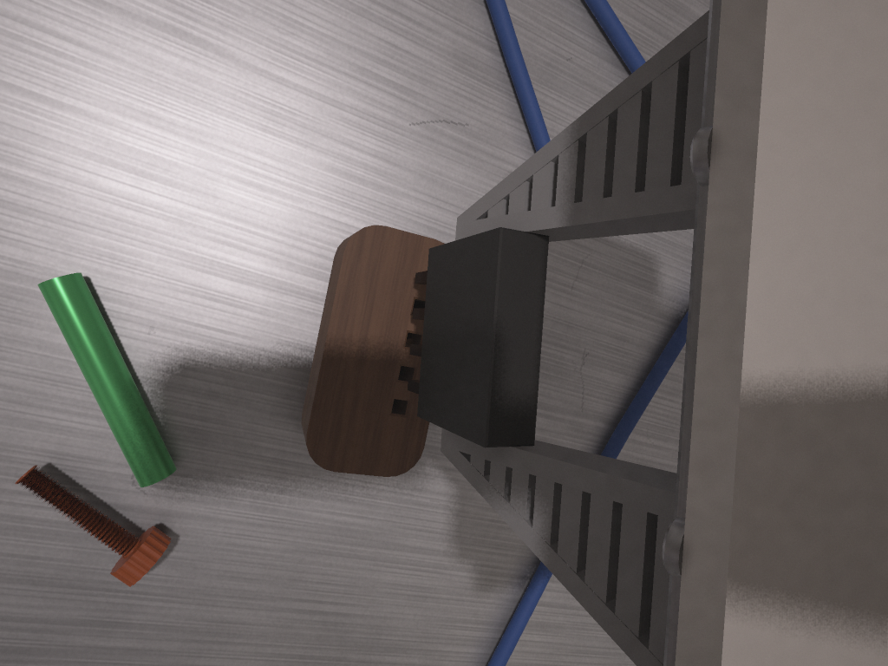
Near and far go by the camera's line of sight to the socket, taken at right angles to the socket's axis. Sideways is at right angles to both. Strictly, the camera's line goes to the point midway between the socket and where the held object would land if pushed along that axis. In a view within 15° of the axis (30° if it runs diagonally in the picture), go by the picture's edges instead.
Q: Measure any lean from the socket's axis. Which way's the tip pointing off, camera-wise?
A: Toward the camera.

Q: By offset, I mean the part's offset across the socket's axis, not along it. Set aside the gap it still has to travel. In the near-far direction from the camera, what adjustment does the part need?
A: Move it farther from the camera.

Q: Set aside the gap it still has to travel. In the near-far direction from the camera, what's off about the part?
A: It's too near the camera.

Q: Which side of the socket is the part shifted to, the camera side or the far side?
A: The camera side, 2.4 mm.

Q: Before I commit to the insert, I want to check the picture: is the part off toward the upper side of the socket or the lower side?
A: It's off toward the upper side in the picture.

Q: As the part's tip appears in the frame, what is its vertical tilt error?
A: Tip tilted down

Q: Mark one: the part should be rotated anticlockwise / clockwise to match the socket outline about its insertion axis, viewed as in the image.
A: clockwise

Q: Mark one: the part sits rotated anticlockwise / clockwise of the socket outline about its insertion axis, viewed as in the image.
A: anticlockwise

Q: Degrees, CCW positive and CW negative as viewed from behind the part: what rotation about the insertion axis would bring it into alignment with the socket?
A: -7°
